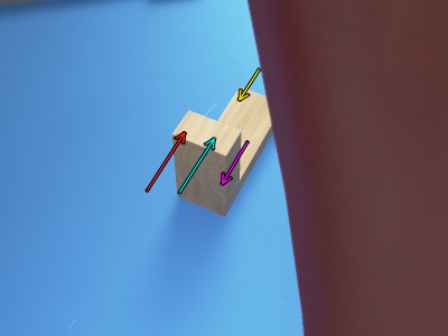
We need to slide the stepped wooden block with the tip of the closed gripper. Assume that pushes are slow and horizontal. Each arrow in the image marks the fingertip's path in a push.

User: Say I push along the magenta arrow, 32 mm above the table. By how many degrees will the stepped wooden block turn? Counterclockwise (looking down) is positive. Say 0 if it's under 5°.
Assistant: -22
